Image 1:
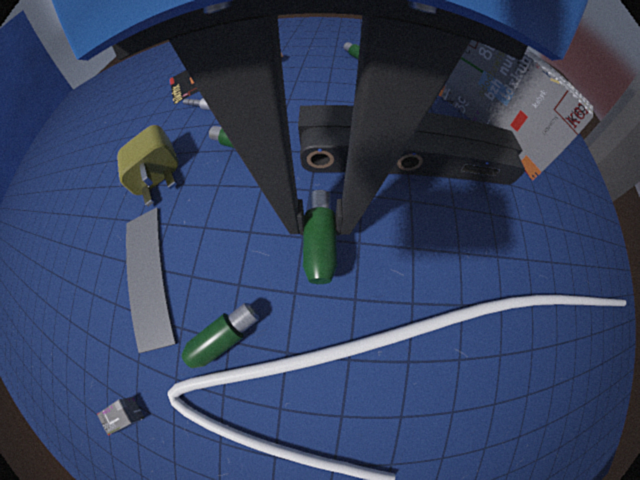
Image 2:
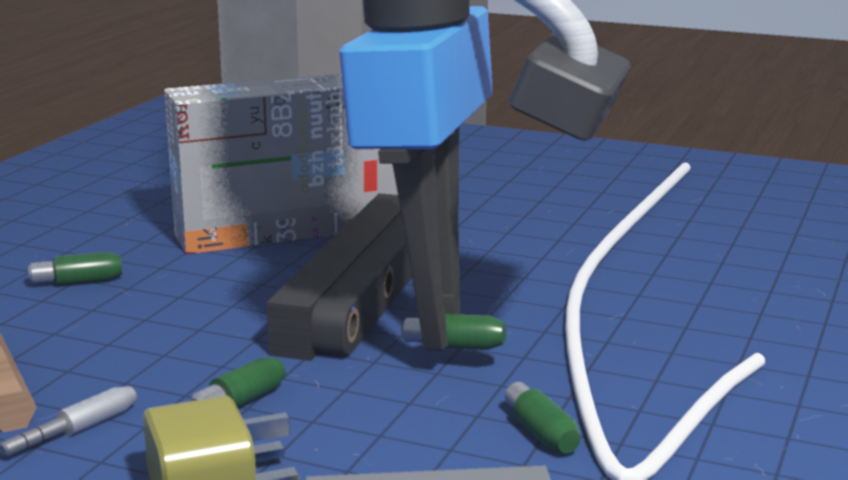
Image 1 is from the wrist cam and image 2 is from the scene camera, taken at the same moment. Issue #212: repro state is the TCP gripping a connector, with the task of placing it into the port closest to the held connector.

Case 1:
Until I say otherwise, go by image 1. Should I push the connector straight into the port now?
Not yet. Swing the connector's back end 5° to the far side, pivoting on its leading end. Shift the connector 1 mm to the far side. Then guide it straight in.
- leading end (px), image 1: (320, 193)
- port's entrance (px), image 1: (320, 159)
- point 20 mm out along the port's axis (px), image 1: (320, 187)
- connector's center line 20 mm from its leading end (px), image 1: (320, 225)
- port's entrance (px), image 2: (353, 325)
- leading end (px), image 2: (403, 329)
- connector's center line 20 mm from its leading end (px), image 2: (444, 331)
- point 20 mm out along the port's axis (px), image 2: (393, 330)
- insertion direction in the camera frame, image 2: [-0.96, -0.10, 0.26]
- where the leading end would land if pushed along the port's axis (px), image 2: (353, 323)
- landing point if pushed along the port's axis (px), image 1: (320, 158)
